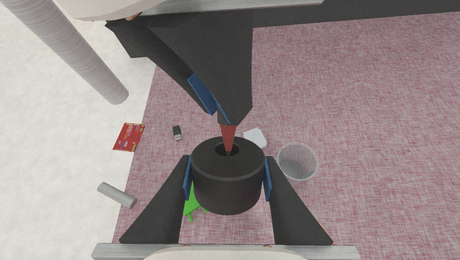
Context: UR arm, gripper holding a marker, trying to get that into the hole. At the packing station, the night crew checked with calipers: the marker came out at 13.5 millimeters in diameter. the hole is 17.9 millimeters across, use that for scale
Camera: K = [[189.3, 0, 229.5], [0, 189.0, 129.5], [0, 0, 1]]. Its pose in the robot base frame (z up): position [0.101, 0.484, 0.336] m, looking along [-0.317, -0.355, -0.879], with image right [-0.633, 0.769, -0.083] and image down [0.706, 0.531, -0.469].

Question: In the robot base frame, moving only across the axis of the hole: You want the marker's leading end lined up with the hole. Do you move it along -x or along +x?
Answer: -x
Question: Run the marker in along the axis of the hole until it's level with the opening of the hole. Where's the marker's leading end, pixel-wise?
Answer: (228, 158)
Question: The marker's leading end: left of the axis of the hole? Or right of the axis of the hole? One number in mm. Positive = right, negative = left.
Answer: 1.0
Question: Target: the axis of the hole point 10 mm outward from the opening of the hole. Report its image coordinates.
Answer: (227, 136)
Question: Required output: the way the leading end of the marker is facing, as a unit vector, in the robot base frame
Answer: [0.51, 0.33, -0.79]
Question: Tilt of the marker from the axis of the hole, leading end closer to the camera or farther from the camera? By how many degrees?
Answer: 3° closer
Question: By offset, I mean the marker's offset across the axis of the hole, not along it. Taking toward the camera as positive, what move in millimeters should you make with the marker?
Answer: -12.8 mm
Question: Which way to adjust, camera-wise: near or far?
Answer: Far.
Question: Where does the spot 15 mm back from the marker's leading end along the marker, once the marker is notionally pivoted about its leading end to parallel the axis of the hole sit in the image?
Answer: (228, 139)
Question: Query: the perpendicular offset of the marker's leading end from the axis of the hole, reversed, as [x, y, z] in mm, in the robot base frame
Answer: [-7.3, -8.0, -7.0]
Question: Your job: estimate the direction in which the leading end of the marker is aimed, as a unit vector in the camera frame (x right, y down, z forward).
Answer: [0.00, 0.91, 0.42]
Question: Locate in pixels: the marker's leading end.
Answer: (228, 158)
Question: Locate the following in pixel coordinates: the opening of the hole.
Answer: (227, 148)
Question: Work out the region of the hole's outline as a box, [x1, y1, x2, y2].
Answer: [215, 141, 239, 155]
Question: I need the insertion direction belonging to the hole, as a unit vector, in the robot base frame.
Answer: [0.48, 0.29, -0.83]
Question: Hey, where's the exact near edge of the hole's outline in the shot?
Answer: (227, 155)
